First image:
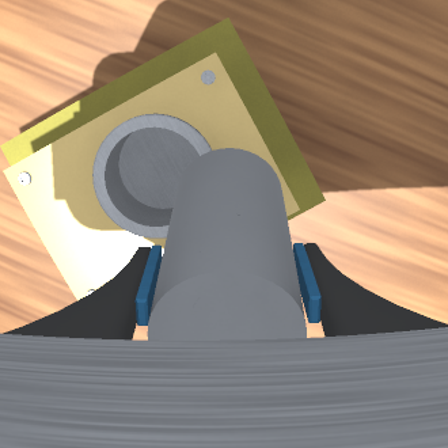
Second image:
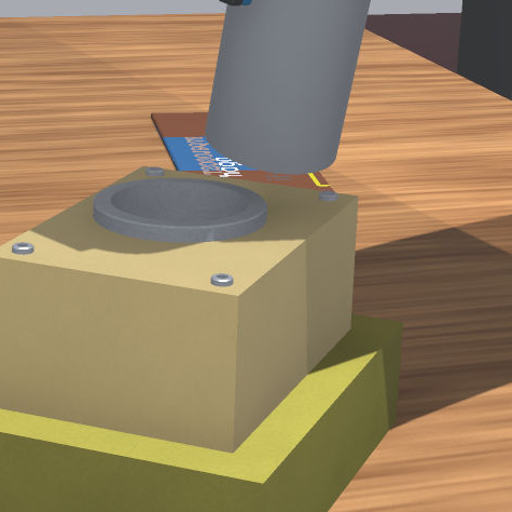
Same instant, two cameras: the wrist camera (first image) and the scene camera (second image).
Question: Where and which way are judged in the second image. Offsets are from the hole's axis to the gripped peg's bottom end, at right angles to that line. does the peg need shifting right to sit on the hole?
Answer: no
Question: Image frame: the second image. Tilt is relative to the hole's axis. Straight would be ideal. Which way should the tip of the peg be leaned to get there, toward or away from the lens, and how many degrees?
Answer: Toward the lens, 11°
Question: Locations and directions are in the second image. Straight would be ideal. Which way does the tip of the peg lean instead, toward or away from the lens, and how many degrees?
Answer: Away from the lens, 11°
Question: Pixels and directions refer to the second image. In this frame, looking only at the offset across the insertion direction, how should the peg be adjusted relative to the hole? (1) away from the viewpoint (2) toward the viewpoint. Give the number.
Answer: 2
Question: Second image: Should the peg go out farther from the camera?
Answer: No
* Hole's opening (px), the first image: (154, 177)
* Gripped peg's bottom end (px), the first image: (229, 197)
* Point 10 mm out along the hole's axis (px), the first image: (150, 183)
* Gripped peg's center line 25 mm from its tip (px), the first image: (228, 241)
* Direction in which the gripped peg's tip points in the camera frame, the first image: [0.05, -0.30, 0.95]
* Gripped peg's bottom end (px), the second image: (270, 143)
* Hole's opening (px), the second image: (180, 200)
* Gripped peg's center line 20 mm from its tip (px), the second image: (287, 59)
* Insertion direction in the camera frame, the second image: [-0.04, 0.94, 0.35]
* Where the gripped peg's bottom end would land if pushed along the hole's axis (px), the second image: (269, 189)
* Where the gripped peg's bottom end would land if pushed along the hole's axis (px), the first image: (229, 190)
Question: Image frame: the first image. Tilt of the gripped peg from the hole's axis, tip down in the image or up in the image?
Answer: Up
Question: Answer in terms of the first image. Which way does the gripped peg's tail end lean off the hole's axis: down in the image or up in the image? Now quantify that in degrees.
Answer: 13 degrees down
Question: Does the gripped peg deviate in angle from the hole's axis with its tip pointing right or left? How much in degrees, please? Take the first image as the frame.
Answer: 1 degree right
